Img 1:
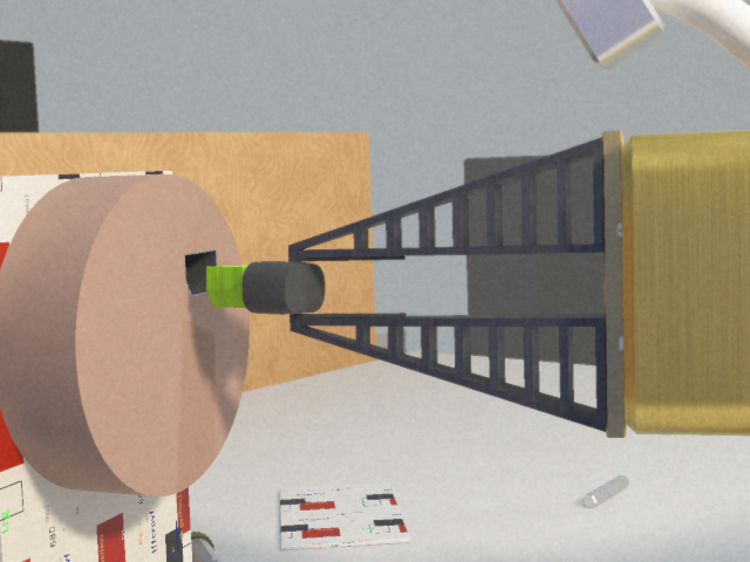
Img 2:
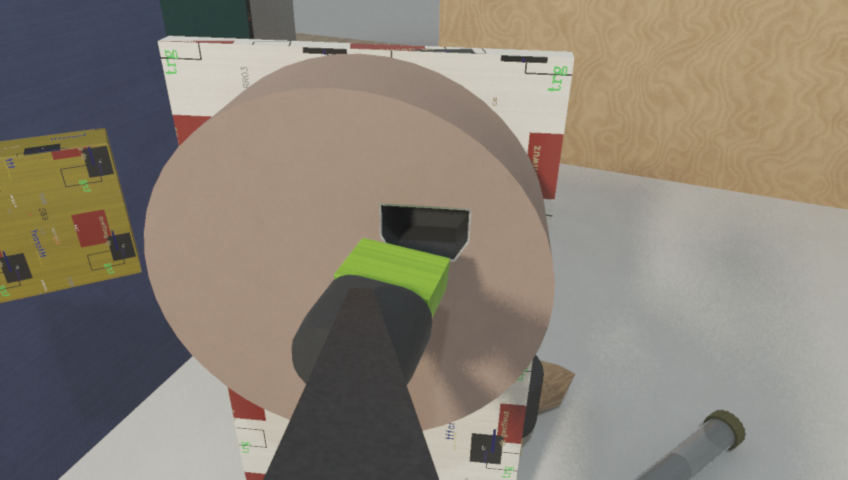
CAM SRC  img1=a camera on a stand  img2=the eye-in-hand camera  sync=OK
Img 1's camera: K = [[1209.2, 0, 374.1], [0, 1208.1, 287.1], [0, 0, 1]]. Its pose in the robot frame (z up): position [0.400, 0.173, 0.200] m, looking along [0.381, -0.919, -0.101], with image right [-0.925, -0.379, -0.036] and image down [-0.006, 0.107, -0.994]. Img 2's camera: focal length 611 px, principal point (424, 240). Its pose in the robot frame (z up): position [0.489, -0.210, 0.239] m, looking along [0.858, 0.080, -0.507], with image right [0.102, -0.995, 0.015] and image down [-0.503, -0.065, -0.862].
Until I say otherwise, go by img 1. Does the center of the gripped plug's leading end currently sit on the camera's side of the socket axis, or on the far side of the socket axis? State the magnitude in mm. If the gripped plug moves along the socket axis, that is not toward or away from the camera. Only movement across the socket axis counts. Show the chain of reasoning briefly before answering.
Img 1: tip at (226, 285), socket at (201, 272)
Img 2: tip at (404, 272), socket at (424, 233)
Let g be the gap along the axis, d the offset away from img 1's camera, and s the offset downward in img 1
s ≈ 4.5 mm
In img 1 it looks 8.5 mm out along the axis: 0.86 g + 0.51 d = 8.5
In img 2 it looks -2.9 mm across the axis (right is positive): 1.0 d + 0.06 s = -2.9
Solving: g = 11.8 mm, d = -3.2 mm
So: camera's side, 3.2 mm
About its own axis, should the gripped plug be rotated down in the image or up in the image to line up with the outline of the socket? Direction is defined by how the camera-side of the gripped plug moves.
down
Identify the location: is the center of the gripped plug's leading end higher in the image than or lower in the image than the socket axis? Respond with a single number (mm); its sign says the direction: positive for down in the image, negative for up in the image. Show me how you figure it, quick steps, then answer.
Tip at (226, 285), socket at (201, 272)
Gap along the axis ≈ 11.7 mm
Pushed straight in, it lands at (196, 285)
Its miss has a component of 12.7 px down in the image
Scale that way ≈ 2.83 px/mm
Offset = 12.7 / 2.83 = 4.5 mm
So: 4.5
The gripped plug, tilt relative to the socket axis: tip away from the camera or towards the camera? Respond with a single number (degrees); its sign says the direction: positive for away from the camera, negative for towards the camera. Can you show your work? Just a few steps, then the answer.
Tip at (226, 285)
30 mm back along its center line: (294, 288)
If it were straight, that would be at (303, 286)
The difference has a component of 7.6 px towards the camera
At about 1.3 px/mm, that's 7.6 / 1.3 = 5.8 mm
Its rear end leans asin(5.8 / 30) = 11° that way, so its tip points away from the camera
So: 11
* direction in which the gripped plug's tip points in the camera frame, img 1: [-0.83, -0.03, 0.55]
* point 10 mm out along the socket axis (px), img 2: (420, 254)
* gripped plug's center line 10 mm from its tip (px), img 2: (389, 296)
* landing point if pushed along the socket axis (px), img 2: (410, 246)
